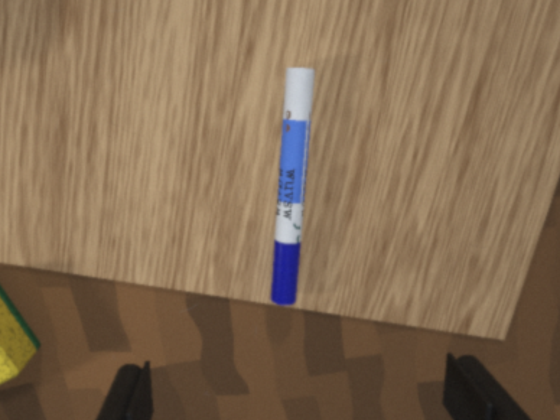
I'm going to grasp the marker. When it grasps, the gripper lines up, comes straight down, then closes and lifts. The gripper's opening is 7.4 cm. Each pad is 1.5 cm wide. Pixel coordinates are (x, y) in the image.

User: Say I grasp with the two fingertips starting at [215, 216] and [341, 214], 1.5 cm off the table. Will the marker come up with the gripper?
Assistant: No
